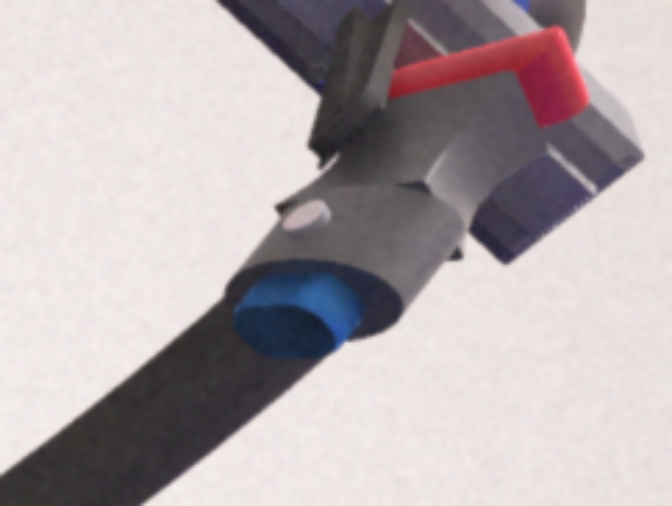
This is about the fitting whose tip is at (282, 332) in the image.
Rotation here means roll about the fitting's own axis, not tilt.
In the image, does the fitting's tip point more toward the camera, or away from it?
toward
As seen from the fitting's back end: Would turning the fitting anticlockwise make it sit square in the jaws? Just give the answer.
no
